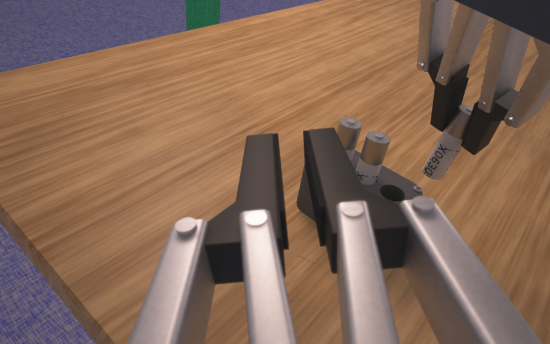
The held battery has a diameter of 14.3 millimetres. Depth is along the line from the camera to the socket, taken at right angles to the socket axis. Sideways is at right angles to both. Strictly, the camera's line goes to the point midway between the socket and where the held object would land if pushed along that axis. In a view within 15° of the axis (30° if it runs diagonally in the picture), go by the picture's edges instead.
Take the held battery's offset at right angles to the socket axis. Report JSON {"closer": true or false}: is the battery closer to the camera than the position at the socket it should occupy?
{"closer": false}
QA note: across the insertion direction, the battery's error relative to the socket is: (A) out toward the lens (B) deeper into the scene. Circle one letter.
B
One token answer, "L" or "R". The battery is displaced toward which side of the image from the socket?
R
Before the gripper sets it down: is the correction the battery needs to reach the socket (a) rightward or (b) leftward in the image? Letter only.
b
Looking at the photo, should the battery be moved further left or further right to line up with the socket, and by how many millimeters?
Further left, 17.2 mm
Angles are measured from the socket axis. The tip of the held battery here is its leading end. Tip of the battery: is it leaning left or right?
Left.
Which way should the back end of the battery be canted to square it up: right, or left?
It should be canted left.
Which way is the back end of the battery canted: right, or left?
It's canted right.
